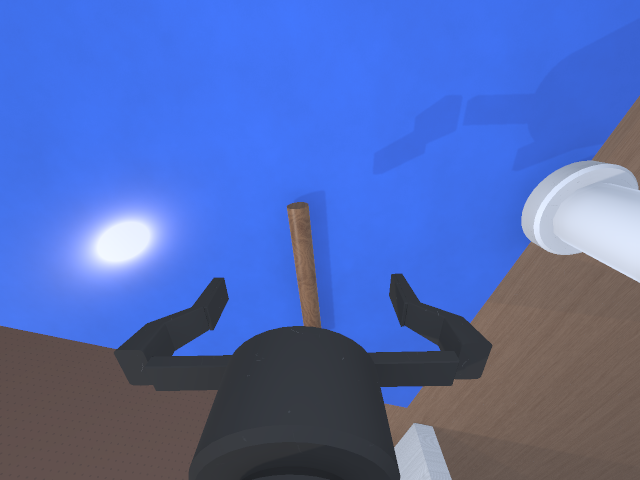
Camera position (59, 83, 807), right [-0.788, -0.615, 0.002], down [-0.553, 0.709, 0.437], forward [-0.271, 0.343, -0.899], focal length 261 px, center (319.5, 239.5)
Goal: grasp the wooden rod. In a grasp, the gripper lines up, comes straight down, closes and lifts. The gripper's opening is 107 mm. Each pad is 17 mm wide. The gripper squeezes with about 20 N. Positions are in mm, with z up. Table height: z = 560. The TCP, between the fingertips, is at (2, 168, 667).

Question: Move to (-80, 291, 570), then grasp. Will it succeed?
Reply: Yes

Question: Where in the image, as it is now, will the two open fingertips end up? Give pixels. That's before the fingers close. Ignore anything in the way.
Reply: (261, 338) and (348, 336)

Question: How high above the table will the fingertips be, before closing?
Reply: 10 mm

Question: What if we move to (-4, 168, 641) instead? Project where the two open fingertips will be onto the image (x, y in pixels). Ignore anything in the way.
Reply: (245, 271) and (387, 268)

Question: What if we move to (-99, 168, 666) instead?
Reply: (343, 353) and (484, 351)

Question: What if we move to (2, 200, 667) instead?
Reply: (204, 317) and (357, 314)

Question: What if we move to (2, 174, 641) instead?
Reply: (233, 272) and (375, 269)
